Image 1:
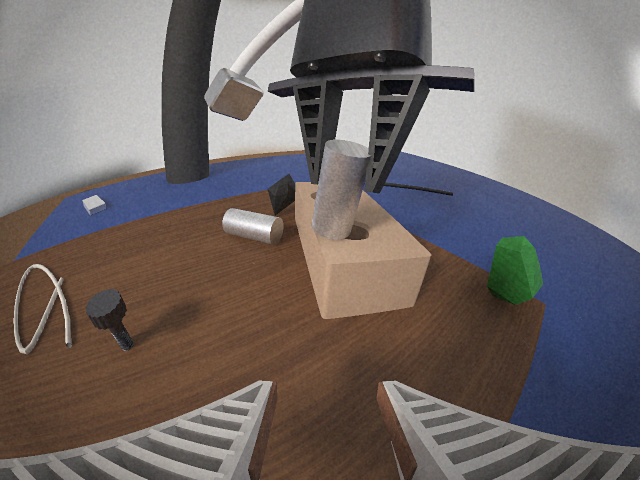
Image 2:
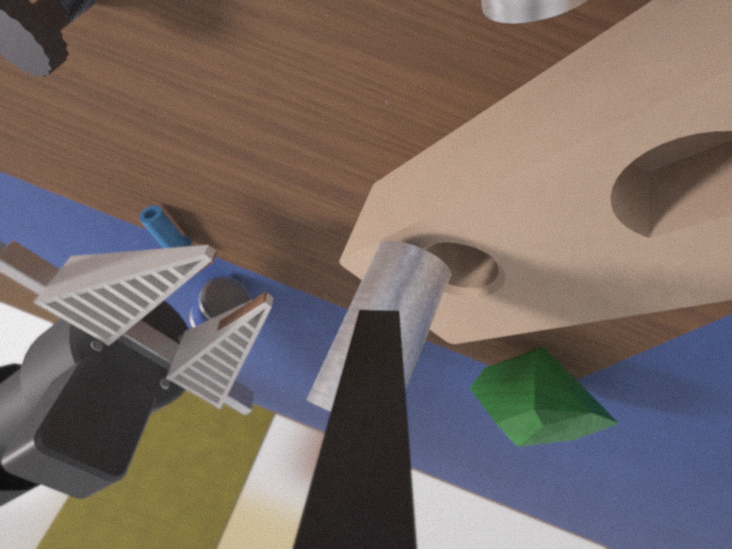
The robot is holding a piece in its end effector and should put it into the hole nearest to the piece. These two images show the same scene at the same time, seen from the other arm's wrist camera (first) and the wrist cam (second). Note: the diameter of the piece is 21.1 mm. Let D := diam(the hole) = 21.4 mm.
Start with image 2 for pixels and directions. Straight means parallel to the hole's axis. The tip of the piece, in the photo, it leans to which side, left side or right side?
right

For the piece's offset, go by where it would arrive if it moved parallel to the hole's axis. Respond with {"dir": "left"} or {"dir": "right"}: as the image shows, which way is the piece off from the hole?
{"dir": "left"}

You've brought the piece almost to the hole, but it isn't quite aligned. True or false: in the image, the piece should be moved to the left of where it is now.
False

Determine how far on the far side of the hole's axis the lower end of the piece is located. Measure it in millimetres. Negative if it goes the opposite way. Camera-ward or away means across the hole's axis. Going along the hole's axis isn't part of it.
-4.4

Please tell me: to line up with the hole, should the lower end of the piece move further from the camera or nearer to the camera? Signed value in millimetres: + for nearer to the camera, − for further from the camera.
-4.4

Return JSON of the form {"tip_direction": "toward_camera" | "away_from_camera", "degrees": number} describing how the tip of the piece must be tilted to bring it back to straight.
{"tip_direction": "away_from_camera", "degrees": 12}

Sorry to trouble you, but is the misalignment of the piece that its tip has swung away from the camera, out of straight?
No

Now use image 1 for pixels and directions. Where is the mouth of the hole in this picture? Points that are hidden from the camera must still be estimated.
(350, 229)

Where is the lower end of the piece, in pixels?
(331, 226)

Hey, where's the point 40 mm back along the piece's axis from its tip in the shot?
(347, 155)

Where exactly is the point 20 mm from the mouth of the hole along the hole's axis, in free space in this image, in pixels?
(354, 195)

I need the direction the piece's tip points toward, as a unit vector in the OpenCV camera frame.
[-0.15, 0.75, 0.64]

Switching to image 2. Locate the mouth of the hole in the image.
(458, 271)

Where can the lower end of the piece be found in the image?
(413, 261)

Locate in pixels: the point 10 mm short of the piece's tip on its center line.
(399, 294)

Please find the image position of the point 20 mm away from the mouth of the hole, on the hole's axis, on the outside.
(441, 334)

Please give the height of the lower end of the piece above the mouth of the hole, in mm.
3.9 mm

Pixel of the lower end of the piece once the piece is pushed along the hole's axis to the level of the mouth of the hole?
(417, 250)

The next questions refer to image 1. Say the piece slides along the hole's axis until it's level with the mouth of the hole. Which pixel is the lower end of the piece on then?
(330, 233)

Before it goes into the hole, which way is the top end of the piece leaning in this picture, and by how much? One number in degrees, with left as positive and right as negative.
-7°

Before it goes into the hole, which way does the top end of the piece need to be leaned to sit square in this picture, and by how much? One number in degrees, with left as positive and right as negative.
7°
